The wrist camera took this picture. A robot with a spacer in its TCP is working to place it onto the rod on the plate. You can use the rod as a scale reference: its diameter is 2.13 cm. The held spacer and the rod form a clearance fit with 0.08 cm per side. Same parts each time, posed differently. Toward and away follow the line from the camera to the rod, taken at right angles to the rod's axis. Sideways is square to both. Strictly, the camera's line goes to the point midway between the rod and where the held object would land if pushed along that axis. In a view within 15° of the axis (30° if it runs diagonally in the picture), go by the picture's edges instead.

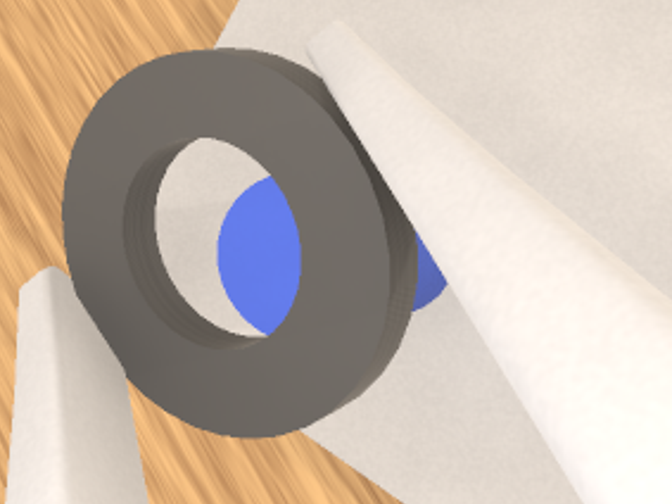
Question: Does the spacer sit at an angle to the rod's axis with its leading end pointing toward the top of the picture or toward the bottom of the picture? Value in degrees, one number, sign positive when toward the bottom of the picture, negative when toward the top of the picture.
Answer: -8
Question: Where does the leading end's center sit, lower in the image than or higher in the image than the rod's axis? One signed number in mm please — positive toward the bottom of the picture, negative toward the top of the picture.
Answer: -3

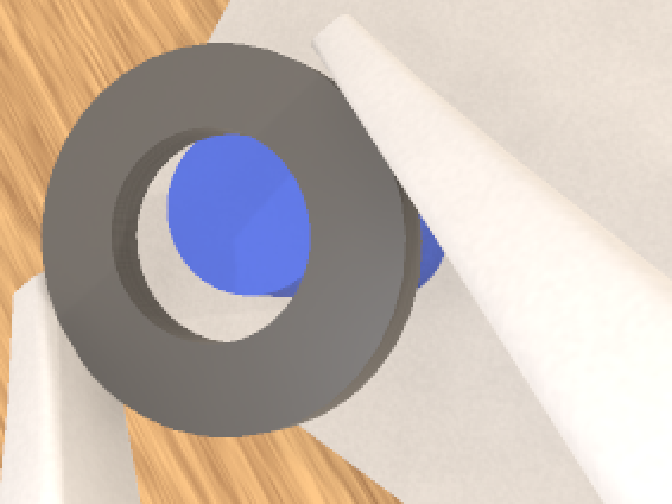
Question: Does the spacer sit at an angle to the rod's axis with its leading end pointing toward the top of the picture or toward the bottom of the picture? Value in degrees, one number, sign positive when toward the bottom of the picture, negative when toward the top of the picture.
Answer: 0
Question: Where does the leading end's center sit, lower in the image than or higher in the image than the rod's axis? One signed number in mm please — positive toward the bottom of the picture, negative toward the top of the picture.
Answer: 4

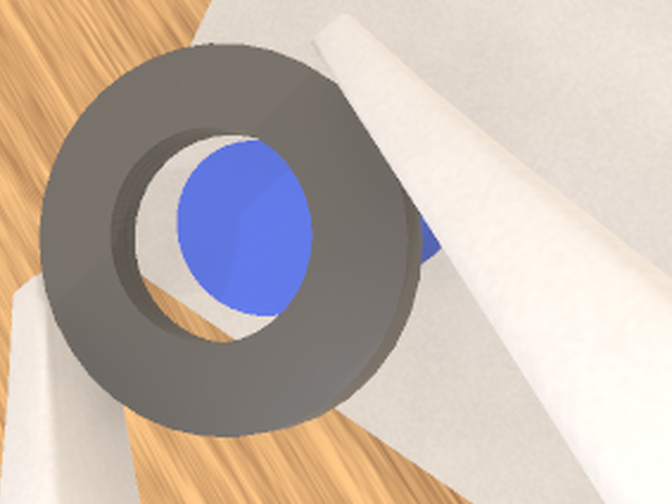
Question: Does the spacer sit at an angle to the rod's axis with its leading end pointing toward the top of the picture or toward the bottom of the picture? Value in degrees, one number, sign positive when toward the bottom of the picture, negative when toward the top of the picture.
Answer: 8
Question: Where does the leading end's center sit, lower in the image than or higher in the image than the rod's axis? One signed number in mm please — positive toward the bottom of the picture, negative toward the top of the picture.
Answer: 1

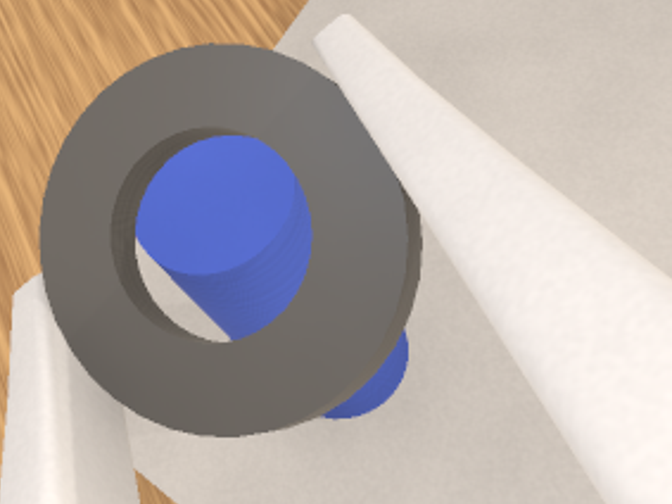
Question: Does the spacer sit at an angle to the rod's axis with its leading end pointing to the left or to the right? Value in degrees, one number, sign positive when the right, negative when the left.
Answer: 14

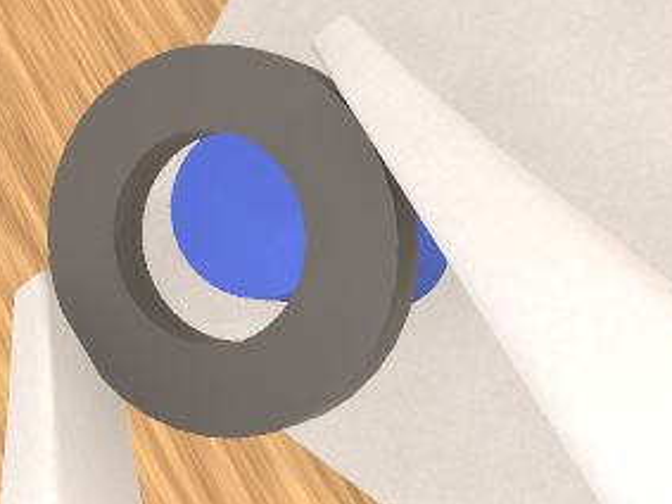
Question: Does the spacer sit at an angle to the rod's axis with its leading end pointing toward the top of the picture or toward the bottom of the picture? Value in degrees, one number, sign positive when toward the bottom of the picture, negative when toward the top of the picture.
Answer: -6
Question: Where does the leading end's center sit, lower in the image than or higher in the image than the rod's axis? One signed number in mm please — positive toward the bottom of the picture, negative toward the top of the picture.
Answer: 4

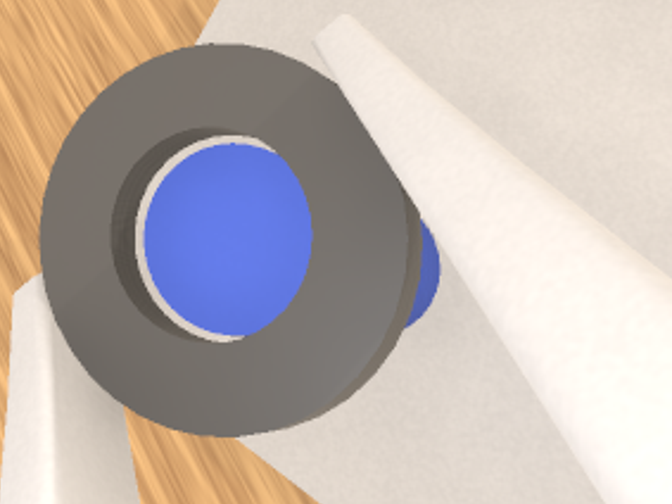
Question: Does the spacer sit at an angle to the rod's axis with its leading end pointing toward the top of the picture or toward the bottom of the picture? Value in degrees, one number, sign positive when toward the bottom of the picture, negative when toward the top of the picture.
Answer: 0
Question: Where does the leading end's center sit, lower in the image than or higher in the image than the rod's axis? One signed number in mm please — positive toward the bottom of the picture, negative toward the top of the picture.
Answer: 0
